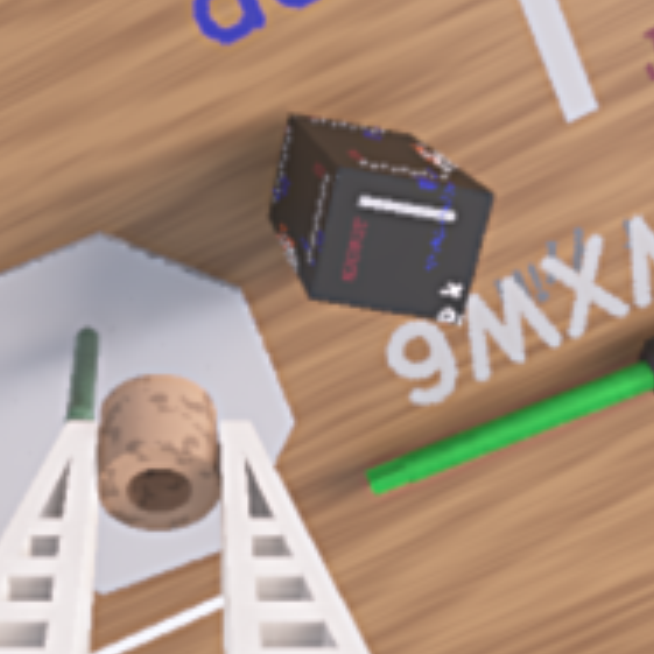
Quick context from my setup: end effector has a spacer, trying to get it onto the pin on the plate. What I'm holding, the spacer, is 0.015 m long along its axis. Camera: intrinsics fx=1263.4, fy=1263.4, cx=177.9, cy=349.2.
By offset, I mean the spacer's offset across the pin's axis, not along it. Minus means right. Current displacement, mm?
-13 mm
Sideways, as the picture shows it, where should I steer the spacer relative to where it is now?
Further left
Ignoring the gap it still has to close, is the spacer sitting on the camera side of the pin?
Yes
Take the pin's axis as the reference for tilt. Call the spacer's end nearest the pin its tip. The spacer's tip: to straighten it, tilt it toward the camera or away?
Away, by 23°.
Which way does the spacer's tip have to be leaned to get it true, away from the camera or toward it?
Away
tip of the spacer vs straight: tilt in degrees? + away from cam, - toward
-23°
